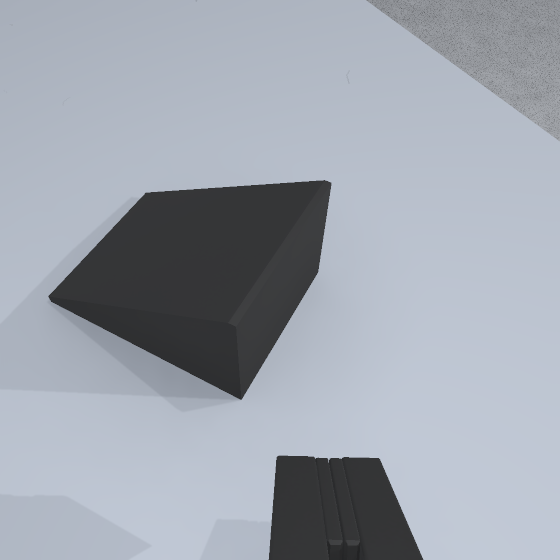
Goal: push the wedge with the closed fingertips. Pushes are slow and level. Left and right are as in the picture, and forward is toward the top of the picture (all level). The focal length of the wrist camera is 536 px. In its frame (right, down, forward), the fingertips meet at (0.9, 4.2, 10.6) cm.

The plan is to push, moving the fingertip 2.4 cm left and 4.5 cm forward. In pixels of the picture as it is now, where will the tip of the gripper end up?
(218, 298)

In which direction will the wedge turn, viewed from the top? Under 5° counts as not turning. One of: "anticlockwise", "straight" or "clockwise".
clockwise
